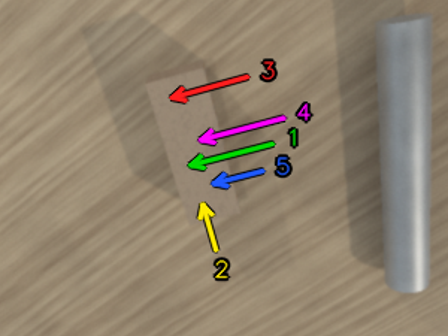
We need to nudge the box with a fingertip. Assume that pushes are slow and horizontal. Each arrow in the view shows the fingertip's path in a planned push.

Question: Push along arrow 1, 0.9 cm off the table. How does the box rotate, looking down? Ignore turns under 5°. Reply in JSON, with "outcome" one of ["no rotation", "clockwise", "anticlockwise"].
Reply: {"outcome": "clockwise"}
